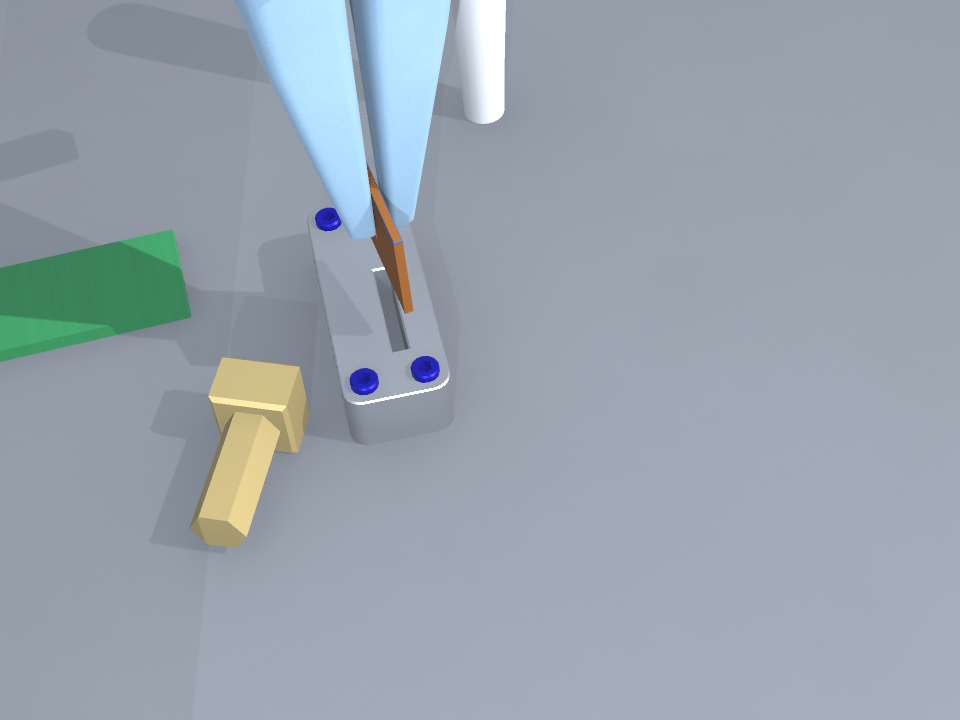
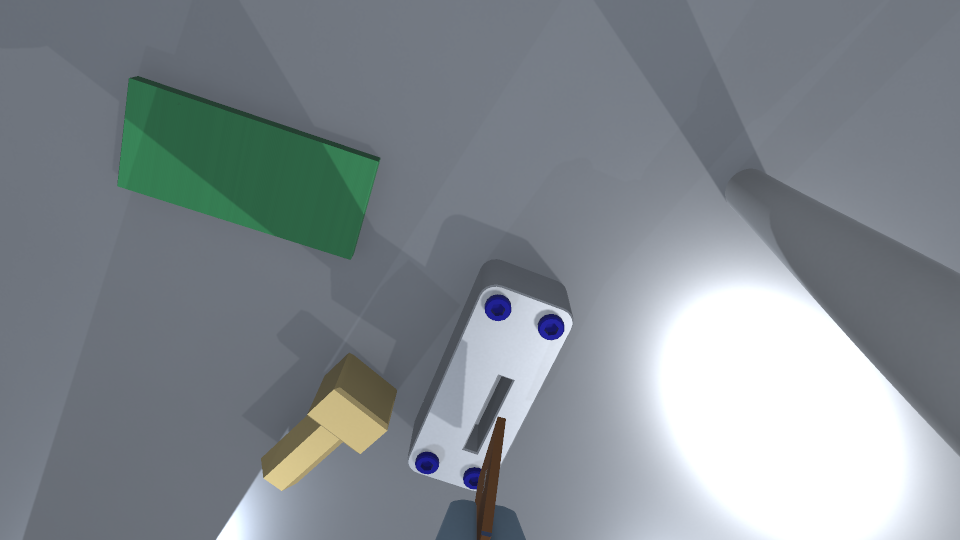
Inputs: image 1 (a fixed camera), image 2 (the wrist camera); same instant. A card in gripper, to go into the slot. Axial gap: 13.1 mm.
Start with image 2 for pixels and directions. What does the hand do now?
Swing the card's back end 6° to the right and 10° toward the viewer, pivoting on its leading end. Turn it 10° clockwise, as seen from its back end. Move the card 1.2 mm to the left. Then slide it straight in.
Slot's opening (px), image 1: (390, 308)
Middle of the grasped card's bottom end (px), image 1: (390, 271)
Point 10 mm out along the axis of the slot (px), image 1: (386, 281)
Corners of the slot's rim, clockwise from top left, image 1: (373, 270), (388, 267), (408, 347), (392, 350)
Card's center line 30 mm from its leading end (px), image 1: (378, 202)
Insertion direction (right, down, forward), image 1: [0.04, 0.61, 0.79]
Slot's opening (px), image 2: (487, 415)
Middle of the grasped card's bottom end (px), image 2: (491, 449)
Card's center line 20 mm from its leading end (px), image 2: (481, 518)
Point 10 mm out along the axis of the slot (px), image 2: (487, 439)
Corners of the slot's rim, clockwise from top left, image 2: (499, 376), (512, 380), (476, 453), (463, 449)
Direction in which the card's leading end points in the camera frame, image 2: [0.12, -0.55, 0.83]
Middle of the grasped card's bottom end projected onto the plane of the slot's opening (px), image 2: (492, 417)
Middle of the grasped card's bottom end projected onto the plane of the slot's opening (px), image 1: (395, 307)
